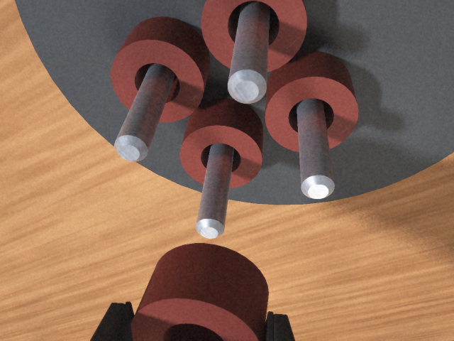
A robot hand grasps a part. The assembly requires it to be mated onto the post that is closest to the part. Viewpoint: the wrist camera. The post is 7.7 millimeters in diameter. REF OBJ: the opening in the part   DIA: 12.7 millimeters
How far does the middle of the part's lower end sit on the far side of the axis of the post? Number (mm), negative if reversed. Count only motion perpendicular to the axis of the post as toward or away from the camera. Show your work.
Leading end at (210, 286), post at (209, 232)
Gap along the axis ≈ 19.1 mm
Pushed straight on, it lands at (219, 221)
Its miss has a component of 12.3 px closer to the camera
Scale that way ≈ 2.51 px/mm
Offset = 12.3 / 2.51 = 4.9 mm
Answer: -4.9
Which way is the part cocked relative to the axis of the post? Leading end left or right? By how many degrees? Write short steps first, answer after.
Leading end at (210, 286)
10 mm back along its center line: (200, 323)
If it were straight, that would be at (204, 328)
The difference has a component of 5.0 px left
At about 4.89 px/mm, that's 5.0 / 4.89 = 1.0 mm
Its back end leans asin(1.0 / 10) = 6° that way, so its leading end points right
Answer: right, 6 degrees
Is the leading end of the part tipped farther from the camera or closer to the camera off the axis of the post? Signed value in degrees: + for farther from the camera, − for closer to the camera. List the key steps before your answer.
If it were straight, the part would be seen about 57° from end-on
It's seen about 49° from end-on
Its back end leans 57 - 49 = 8° closer to the camera, so its leading end points farther from the camera
Answer: +8
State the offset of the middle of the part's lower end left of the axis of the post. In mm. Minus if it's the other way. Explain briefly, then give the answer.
Leading end at (210, 286), post at (209, 232)
Gap along the axis ≈ 19.1 mm
Pushed straight on, it lands at (219, 221)
Its miss has a component of 8.4 px right
Scale that way ≈ 3.85 px/mm
Offset = 8.4 / 3.85 = 2.2 mm
Answer: -2.2
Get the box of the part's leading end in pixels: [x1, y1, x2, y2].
[154, 242, 268, 325]
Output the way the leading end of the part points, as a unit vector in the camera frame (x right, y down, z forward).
[0.17, -0.53, 0.83]
